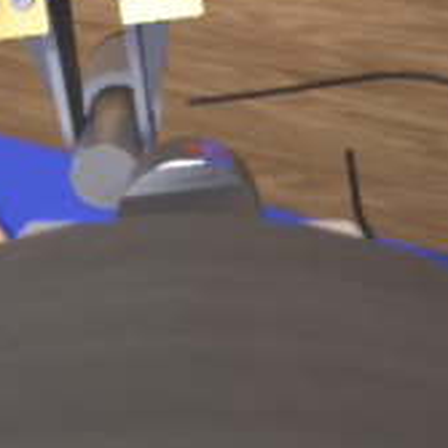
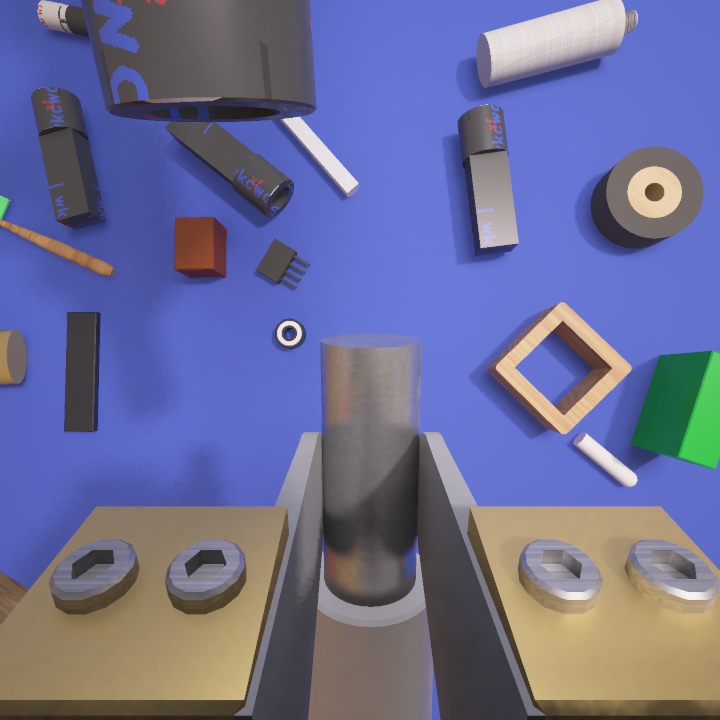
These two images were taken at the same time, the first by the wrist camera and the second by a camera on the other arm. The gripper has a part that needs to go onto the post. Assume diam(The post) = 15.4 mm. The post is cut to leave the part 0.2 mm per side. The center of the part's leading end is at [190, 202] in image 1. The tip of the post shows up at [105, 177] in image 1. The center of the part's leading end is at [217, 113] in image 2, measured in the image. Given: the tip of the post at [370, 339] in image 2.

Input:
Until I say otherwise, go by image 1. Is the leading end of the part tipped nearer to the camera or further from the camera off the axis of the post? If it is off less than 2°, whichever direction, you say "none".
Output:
further
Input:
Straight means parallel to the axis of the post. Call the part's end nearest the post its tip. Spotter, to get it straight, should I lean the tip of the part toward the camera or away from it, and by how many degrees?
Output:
Toward the camera, 13°
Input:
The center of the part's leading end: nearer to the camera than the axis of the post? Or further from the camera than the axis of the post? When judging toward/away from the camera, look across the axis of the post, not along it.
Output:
nearer
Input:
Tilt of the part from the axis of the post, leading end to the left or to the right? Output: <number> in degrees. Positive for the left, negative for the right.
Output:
-1
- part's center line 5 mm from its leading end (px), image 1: [190, 209]
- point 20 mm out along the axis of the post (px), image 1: [96, 220]
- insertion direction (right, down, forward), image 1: [0.00, -0.42, 0.91]
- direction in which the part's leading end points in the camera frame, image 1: [0.00, -0.20, 0.98]
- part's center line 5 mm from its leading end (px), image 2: [210, 66]
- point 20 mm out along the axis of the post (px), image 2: [371, 202]
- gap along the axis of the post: 30 mm
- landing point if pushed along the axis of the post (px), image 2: [229, 346]
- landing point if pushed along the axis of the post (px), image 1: [190, 140]
